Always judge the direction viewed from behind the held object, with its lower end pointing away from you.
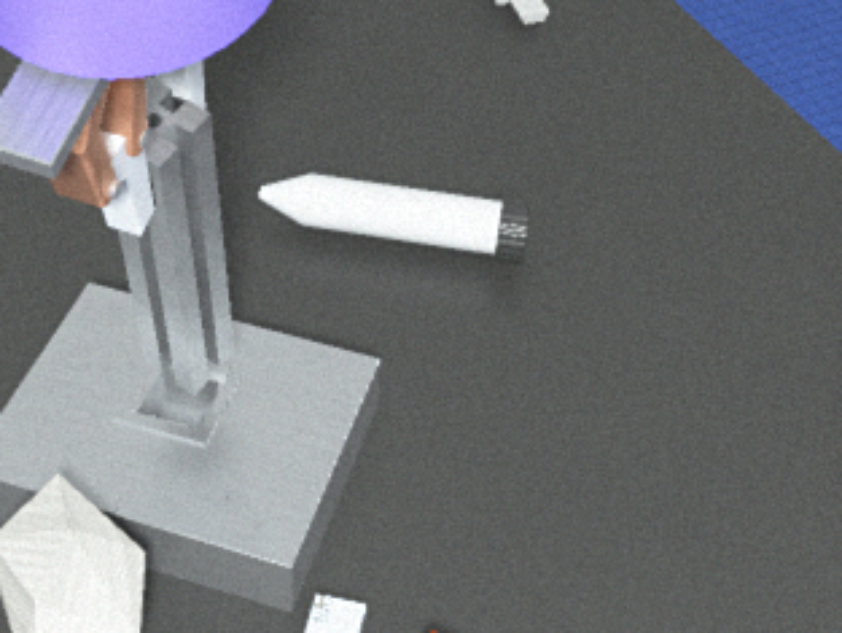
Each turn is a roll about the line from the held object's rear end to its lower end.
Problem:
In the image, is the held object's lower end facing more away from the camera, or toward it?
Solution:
away

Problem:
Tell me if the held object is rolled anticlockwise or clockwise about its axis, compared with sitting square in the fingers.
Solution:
clockwise
